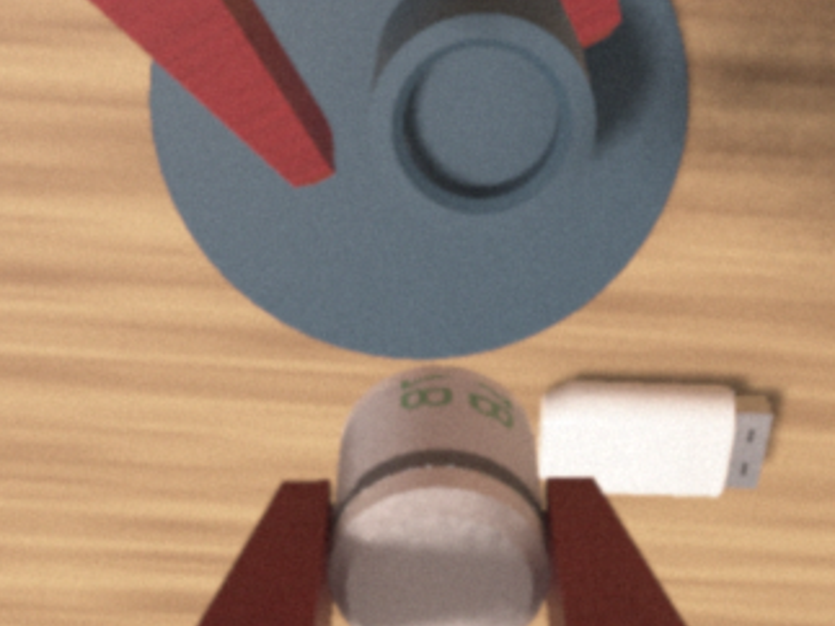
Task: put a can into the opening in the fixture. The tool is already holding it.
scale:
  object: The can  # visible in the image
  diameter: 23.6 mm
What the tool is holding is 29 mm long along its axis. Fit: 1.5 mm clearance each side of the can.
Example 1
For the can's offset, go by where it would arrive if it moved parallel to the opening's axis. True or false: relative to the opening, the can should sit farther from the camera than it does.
False
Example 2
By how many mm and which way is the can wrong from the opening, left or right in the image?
7 mm left
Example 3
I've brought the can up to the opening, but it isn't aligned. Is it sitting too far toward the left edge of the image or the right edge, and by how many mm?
The left edge, 7 mm
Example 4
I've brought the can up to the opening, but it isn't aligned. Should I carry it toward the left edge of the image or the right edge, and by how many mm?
The right edge, 7 mm
